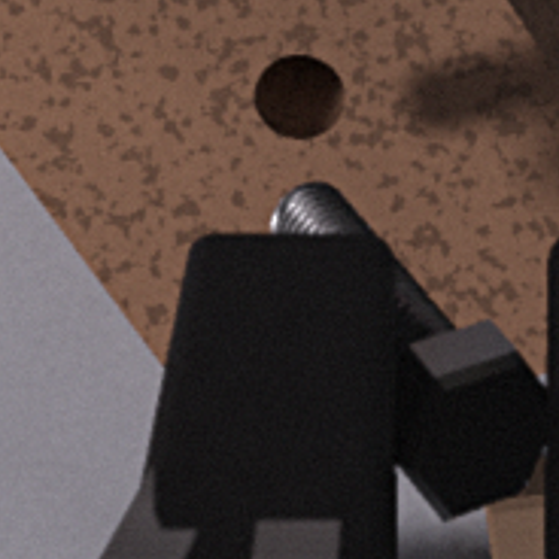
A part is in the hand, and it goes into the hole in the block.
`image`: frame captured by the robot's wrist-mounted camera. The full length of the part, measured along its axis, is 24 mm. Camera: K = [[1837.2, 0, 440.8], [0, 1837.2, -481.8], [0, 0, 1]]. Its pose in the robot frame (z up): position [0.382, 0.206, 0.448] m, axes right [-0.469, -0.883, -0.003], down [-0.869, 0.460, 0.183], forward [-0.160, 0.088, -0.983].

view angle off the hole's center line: 28°
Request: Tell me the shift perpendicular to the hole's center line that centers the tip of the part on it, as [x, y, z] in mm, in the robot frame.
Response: [2.7, 0.0, 0.0]
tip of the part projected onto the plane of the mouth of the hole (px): [319, 131]
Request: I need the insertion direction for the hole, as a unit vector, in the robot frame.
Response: [0.00, 0.00, -1.00]
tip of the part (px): [307, 217]
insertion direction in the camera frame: [0.00, -0.18, 0.98]
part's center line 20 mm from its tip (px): [450, 397]
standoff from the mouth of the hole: 10.3 mm
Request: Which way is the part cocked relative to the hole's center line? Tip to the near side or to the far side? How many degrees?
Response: far side, 7°
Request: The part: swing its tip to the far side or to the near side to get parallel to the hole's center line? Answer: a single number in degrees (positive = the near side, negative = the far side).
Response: 7
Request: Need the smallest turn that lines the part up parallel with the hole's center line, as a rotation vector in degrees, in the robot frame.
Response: [-24, 9, 0]
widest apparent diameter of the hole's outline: 92 px
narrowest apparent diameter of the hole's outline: 84 px
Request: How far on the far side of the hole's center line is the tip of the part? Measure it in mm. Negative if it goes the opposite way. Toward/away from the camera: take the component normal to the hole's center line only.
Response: 2.2
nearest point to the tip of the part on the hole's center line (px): [286, 181]
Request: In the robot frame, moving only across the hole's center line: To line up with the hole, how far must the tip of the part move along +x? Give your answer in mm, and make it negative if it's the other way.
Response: 2.7
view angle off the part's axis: 35°
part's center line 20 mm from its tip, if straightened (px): [277, 441]
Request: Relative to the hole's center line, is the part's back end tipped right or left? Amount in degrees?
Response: right, 25°
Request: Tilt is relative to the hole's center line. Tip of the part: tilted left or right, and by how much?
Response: Left by 25°
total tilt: 26°
